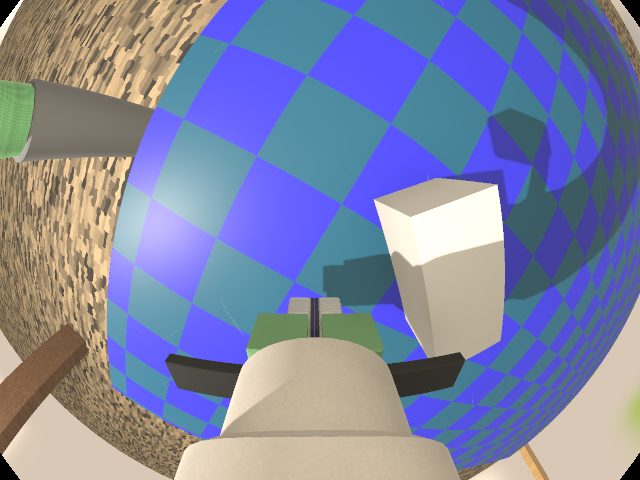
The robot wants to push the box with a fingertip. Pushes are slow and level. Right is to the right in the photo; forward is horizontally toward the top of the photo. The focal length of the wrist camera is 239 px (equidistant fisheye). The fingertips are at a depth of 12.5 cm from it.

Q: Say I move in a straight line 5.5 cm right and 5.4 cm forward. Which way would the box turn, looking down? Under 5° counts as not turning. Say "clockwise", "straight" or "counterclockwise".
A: clockwise

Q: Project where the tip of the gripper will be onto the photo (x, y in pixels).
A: (424, 214)

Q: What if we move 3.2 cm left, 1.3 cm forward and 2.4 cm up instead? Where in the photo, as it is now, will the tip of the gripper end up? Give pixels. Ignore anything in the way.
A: (241, 317)
